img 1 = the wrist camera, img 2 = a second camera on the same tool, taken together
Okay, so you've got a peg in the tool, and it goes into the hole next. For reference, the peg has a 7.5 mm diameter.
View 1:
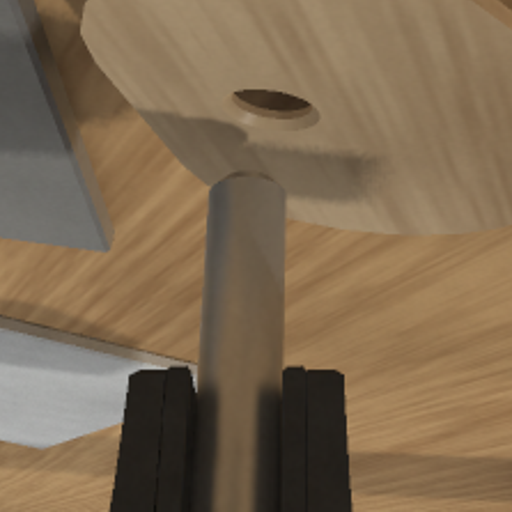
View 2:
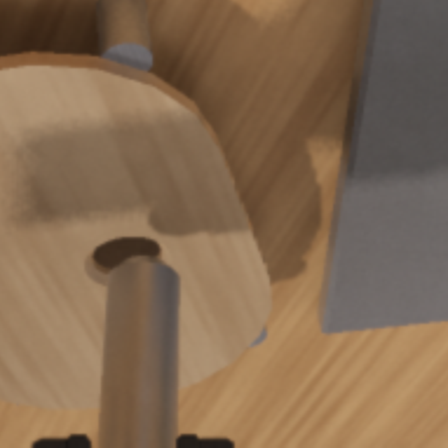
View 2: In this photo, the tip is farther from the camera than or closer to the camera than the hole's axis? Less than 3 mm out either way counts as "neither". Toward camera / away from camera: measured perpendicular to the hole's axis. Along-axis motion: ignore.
Closer
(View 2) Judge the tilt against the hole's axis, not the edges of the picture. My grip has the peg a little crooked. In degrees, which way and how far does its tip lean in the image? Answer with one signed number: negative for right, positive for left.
-7°
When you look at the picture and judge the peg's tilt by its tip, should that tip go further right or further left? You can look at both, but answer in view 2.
The tip should go further left.
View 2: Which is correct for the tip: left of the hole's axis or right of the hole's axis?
Right
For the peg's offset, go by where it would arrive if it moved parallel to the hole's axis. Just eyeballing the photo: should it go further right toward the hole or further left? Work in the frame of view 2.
It should go further left.
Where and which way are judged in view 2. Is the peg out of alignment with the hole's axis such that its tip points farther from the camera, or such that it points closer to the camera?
Closer
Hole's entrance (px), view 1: (270, 110)
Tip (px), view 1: (247, 182)
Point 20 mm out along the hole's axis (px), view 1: (236, 335)
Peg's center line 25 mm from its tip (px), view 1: (236, 471)
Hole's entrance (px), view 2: (127, 262)
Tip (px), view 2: (144, 267)
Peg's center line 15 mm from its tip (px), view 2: (138, 419)
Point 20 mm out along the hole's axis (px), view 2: (142, 445)
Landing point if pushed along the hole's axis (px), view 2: (140, 226)
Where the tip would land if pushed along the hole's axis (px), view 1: (255, 133)
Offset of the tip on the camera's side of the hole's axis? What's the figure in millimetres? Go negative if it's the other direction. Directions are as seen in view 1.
-6.4
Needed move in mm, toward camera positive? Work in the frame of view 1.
6.4 mm
